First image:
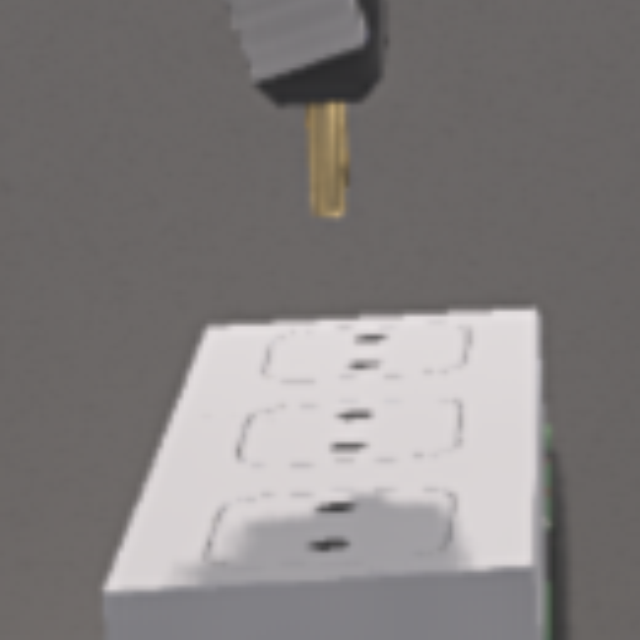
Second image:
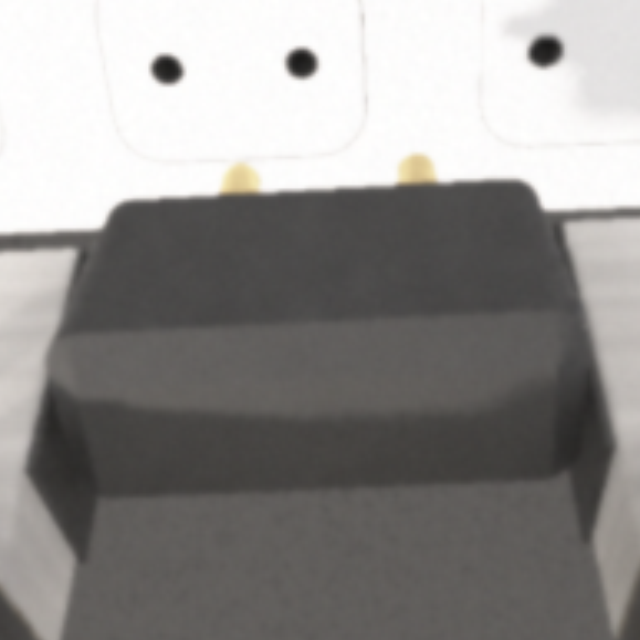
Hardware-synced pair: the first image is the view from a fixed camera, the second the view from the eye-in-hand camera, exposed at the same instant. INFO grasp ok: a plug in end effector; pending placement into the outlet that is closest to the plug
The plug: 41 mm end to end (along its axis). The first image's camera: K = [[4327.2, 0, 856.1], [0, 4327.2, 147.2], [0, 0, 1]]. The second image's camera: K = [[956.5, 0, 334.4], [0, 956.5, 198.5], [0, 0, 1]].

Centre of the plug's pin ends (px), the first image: (331, 201)
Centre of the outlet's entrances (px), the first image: (351, 430)
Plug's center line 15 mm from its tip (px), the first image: (324, 88)
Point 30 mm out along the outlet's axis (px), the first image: (337, 211)
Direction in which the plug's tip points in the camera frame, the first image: [0.04, 0.99, 0.16]
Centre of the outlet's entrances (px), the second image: (234, 66)
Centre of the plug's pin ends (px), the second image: (328, 173)
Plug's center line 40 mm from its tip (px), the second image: (319, 429)
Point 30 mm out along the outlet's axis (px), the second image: (206, 164)
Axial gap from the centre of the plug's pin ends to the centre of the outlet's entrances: 34 mm
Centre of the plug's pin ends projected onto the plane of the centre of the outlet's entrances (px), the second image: (332, 61)
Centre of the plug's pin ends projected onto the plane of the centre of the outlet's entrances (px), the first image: (347, 454)

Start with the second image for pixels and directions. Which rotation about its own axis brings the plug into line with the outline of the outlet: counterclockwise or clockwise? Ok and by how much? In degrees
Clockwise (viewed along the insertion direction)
Clockwise, 1°

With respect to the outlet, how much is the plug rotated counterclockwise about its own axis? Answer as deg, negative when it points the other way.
1

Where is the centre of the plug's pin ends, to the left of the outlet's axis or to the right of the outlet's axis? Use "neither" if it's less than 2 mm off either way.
Right

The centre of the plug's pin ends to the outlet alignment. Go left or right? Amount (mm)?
Left, 13 mm

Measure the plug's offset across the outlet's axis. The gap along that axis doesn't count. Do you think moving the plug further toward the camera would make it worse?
Yes

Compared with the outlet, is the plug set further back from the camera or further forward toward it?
Further forward

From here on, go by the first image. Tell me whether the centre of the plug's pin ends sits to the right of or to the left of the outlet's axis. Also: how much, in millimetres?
Left, 1 mm

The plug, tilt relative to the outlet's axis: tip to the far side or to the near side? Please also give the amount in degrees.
0°
